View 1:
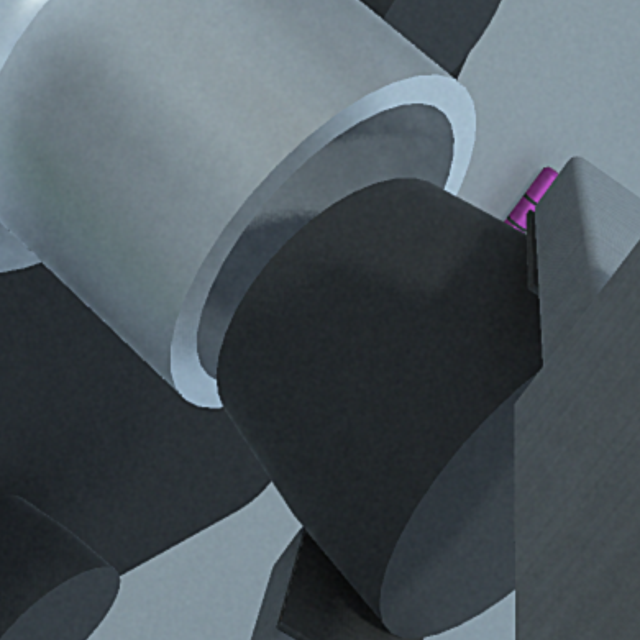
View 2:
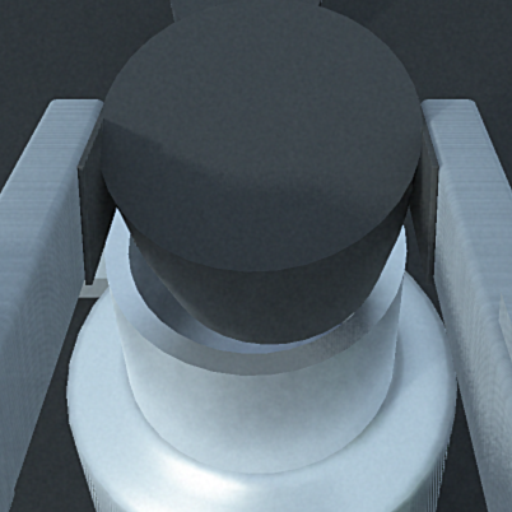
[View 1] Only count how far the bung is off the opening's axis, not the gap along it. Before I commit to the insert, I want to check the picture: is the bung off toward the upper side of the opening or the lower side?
It's off toward the lower side in the picture.

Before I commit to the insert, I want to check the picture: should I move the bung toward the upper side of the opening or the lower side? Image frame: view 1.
Move it toward the upper side in the picture.

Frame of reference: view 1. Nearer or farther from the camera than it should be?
nearer

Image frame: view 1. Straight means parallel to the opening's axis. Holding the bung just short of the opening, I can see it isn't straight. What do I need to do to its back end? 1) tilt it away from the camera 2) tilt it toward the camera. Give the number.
1

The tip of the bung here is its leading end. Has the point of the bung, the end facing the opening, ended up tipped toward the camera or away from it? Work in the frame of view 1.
Away from it

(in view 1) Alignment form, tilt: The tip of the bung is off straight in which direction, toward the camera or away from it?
The tip is off straight by 8° away from the camera.
